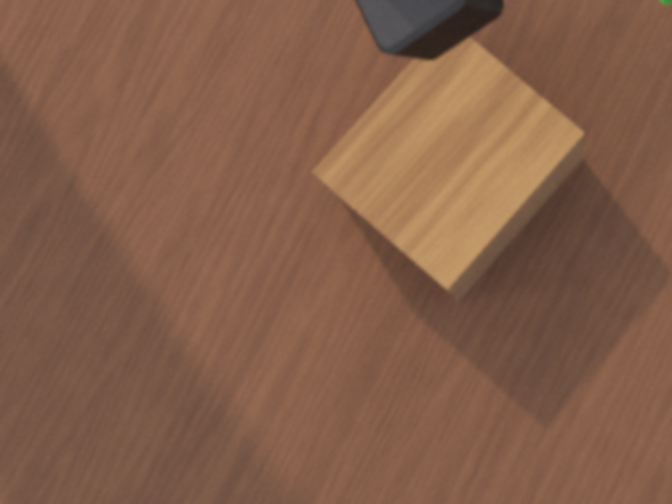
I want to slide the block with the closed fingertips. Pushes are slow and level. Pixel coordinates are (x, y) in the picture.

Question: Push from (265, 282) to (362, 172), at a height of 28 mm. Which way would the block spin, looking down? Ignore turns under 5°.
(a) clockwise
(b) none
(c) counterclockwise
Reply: a
